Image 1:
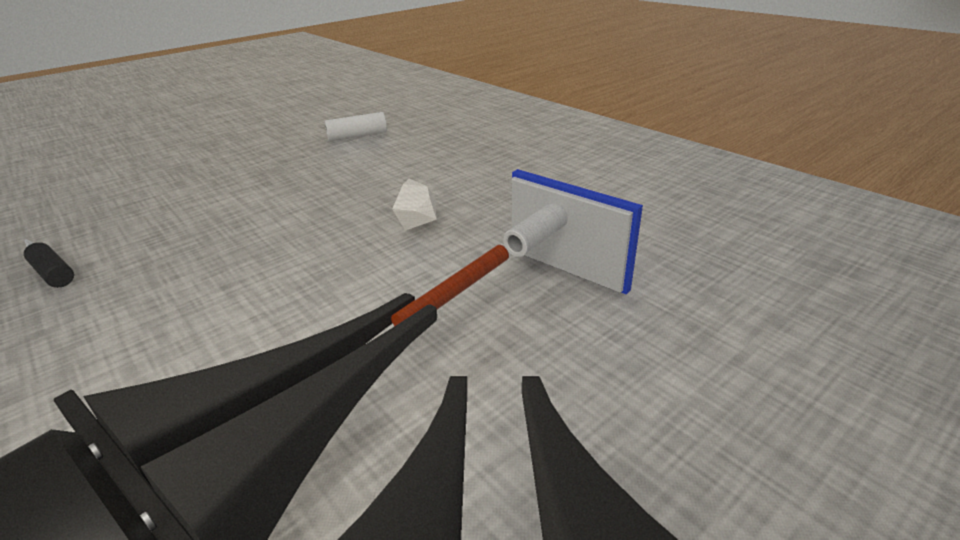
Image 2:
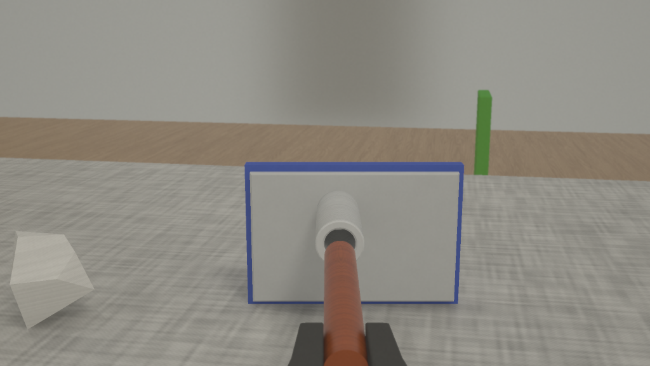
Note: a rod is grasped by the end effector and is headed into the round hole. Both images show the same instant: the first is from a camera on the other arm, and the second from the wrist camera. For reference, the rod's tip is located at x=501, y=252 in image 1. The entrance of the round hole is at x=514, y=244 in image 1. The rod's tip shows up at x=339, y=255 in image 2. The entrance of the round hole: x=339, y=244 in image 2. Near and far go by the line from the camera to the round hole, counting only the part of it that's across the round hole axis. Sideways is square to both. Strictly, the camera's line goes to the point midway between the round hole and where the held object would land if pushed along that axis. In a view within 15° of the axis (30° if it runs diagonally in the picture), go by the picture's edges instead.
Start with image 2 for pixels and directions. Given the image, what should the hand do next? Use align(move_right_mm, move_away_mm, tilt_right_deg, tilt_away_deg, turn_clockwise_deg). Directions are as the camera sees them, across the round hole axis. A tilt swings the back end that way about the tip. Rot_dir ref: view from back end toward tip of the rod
align(0.2, -0.1, 0, 0, 0)
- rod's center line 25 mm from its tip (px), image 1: x=466, y=277
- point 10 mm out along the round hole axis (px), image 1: x=501, y=253
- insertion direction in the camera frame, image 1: [0.64, -0.45, 0.63]
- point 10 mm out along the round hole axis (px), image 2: x=340, y=255
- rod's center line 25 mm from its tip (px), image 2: x=341, y=289
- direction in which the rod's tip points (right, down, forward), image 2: [0.00, -0.23, 0.97]
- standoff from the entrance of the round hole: 9.5 mm
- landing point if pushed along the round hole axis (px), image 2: x=339, y=244
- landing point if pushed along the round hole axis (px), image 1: x=514, y=244
